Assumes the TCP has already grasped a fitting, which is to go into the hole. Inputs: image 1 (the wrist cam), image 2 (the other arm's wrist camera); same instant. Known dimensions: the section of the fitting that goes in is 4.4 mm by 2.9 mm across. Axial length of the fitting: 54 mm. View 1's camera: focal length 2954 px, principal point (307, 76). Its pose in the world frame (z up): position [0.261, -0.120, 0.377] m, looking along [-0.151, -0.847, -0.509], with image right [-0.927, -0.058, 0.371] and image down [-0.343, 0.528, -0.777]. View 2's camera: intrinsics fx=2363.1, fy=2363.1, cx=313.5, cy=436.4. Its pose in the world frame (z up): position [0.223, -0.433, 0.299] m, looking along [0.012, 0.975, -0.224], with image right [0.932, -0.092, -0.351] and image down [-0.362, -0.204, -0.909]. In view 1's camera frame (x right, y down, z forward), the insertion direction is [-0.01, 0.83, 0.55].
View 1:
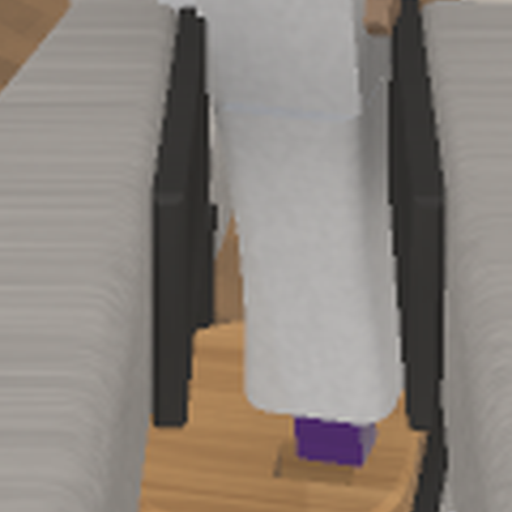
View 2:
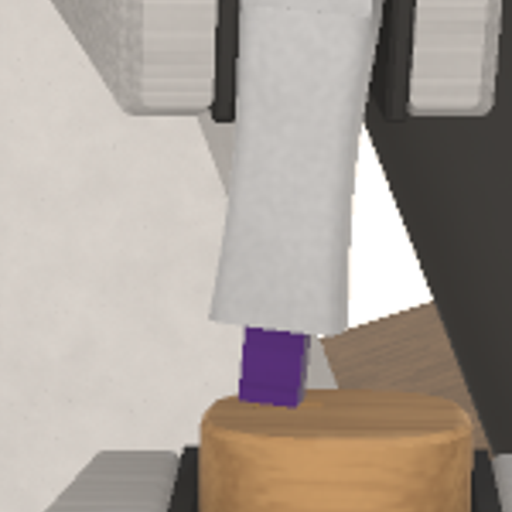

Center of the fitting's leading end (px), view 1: (337, 449)
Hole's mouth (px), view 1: (316, 463)
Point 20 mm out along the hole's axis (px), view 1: (319, 206)
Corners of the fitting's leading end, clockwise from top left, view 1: (312, 430), (377, 439), (364, 468), (298, 459)
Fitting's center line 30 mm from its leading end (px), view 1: (296, 48)
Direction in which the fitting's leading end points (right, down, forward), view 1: [0.08, 0.84, 0.53]
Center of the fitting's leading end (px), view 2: (271, 401)
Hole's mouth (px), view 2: (288, 404)
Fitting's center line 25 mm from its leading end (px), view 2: (306, 52)
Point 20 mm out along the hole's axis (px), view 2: (290, 126)
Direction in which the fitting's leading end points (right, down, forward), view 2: [-0.10, 0.98, 0.18]
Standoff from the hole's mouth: 0 mm
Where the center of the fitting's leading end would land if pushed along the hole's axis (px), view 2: (271, 406)
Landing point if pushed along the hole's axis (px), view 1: (337, 453)
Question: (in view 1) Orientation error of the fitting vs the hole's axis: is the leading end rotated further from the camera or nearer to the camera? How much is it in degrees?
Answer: Nearer, 1°
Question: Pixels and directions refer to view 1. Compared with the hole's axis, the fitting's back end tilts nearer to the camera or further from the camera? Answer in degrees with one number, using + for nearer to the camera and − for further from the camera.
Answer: -1
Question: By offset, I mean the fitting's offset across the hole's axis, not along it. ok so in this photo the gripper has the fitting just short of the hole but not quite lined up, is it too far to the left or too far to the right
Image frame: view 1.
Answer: too far to the right
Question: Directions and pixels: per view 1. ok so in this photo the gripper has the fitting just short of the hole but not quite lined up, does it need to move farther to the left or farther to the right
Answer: farther to the left
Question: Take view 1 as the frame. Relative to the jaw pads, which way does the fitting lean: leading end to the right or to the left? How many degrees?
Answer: Right, 5°
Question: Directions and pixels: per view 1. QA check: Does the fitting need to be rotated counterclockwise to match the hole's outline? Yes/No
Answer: Yes
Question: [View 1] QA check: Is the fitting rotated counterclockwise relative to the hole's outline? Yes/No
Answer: No
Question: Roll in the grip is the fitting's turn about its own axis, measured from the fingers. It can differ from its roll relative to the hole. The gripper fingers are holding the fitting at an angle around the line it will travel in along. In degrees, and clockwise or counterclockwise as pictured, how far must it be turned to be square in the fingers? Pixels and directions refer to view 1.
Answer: 18 degrees, counterclockwise
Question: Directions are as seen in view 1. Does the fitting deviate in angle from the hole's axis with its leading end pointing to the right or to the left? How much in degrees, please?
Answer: Right, 5°
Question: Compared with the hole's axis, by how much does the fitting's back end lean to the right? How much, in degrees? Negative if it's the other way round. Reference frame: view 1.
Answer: -5
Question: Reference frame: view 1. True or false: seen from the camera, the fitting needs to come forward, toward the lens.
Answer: True
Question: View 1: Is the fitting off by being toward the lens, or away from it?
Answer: Away from the lens, 1 mm.
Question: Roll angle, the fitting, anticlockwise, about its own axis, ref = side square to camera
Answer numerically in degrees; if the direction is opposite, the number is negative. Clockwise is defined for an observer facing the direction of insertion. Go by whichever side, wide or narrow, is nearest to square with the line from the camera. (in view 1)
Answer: -21
